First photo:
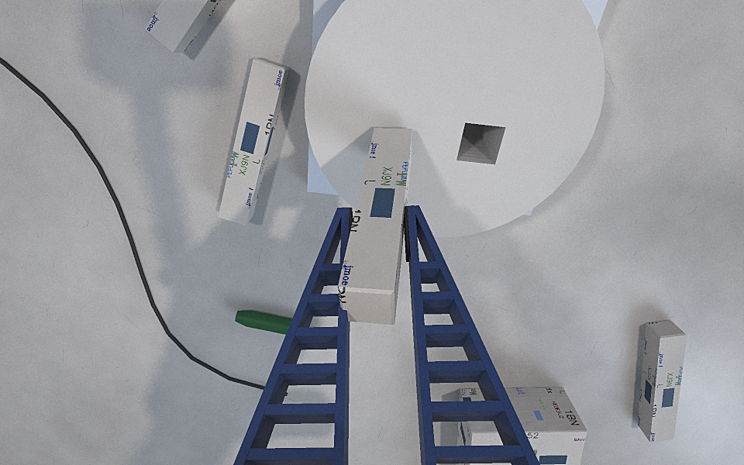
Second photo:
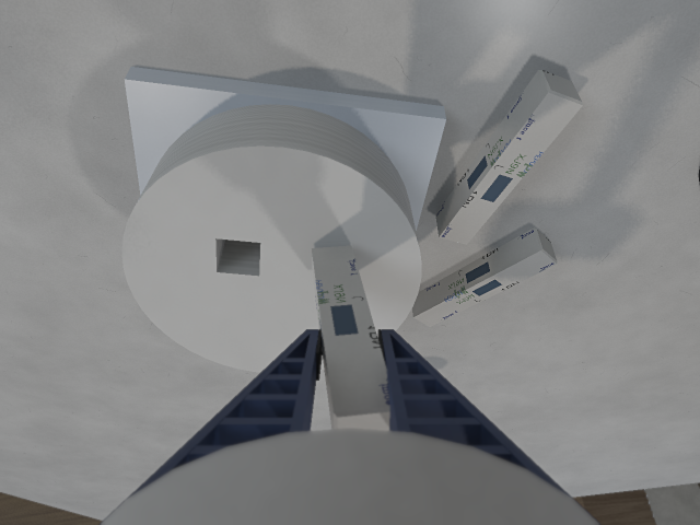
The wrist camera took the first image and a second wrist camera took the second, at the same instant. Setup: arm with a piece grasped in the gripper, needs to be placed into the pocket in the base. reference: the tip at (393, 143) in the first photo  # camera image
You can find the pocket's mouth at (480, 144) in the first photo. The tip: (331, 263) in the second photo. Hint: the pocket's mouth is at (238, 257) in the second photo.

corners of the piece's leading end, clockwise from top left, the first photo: (376, 128), (410, 129), (409, 158), (377, 157)
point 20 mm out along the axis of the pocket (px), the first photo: (490, 165)
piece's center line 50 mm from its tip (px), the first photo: (380, 226)
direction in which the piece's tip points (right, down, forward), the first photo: [0.13, -0.68, 0.72]
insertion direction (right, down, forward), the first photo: [0.03, -0.56, 0.83]
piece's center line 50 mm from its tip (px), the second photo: (348, 346)
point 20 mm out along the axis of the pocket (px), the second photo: (230, 293)
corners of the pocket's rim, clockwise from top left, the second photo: (215, 238), (260, 242), (259, 276), (216, 272)
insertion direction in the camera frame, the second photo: [-0.03, -0.63, 0.77]
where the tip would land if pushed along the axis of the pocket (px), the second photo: (331, 260)
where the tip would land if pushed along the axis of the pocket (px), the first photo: (393, 141)

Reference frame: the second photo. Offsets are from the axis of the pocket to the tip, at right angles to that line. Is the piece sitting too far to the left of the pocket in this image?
No

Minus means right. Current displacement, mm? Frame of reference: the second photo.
-35.2 mm

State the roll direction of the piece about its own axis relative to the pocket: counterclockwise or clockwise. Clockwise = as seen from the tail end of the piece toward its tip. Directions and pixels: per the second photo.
counterclockwise

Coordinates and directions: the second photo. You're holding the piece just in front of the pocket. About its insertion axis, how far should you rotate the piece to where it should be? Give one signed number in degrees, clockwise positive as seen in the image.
+8°

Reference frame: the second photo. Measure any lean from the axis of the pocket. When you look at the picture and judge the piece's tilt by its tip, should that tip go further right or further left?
The tip should go further right.

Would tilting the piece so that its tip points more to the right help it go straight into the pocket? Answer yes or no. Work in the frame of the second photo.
yes

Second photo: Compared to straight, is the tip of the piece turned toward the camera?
No

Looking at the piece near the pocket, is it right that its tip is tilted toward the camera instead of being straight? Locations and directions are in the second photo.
No
